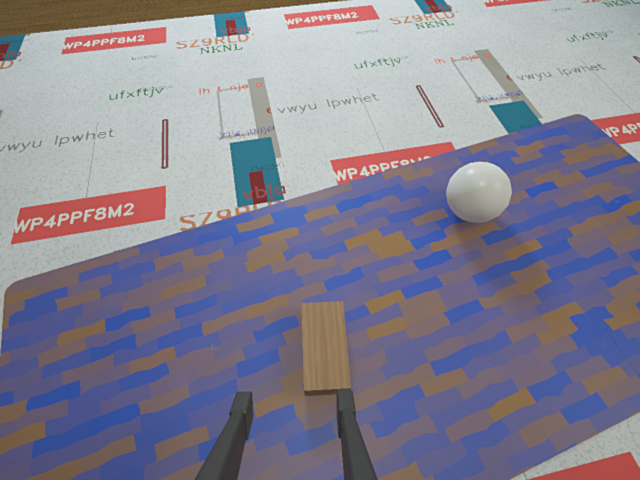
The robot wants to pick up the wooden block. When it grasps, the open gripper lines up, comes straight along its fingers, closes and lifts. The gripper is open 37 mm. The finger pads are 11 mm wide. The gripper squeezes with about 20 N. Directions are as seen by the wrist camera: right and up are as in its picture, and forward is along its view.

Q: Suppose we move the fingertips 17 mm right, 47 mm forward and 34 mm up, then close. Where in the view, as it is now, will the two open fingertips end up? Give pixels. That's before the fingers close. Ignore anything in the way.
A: [297, 308] and [362, 307]

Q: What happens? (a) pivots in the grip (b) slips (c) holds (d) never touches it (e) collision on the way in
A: d
